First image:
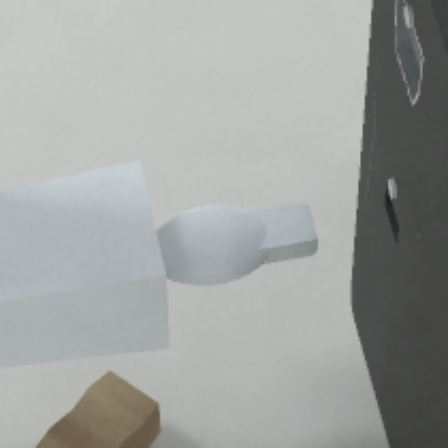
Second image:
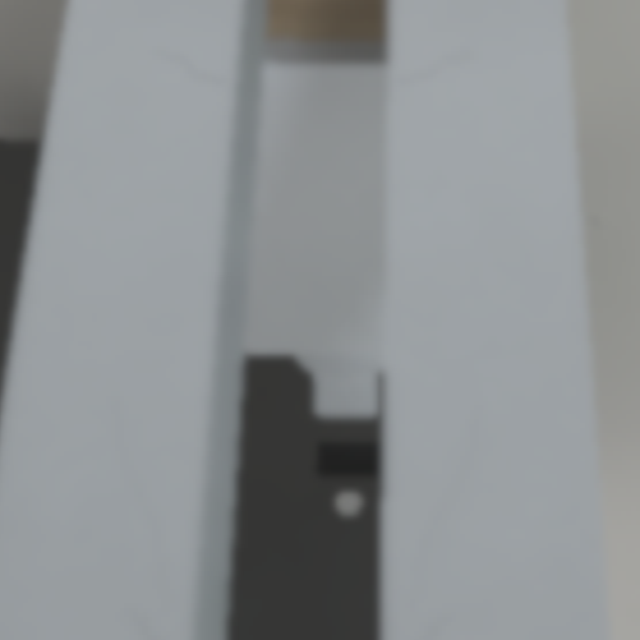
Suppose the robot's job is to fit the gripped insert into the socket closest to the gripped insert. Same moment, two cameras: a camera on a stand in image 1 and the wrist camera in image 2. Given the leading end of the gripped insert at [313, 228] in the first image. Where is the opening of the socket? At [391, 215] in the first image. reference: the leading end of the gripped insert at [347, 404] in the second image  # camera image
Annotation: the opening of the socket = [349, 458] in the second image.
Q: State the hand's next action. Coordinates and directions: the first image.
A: It's lined up and straight, so push it straight in.
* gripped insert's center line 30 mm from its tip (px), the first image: [18, 278]
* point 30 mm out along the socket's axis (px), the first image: [99, 264]
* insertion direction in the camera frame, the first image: [0.98, -0.18, 0.11]
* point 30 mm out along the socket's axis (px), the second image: [340, 234]
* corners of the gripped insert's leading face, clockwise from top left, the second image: [321, 391], [373, 392], [373, 416], [320, 416]
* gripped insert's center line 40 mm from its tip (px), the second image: [332, 59]
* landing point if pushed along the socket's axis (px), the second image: [349, 458]
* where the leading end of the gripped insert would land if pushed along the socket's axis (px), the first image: [391, 215]
